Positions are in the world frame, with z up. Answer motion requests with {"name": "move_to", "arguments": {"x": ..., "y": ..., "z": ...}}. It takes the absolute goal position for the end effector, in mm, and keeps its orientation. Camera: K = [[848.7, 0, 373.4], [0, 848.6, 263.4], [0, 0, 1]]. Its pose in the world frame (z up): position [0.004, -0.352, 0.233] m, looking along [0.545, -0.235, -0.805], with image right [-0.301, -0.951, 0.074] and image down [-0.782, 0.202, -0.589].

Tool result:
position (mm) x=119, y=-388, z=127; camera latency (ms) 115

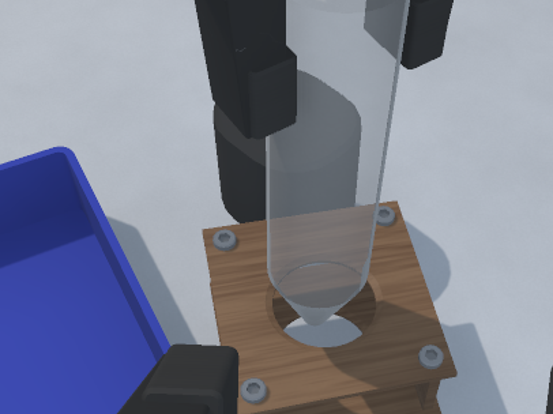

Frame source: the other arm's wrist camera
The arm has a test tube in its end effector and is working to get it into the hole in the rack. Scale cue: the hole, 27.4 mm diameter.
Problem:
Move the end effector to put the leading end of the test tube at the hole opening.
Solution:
{"name": "move_to", "arguments": {"x": 123, "y": -392, "z": 127}}
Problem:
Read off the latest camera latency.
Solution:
115 ms
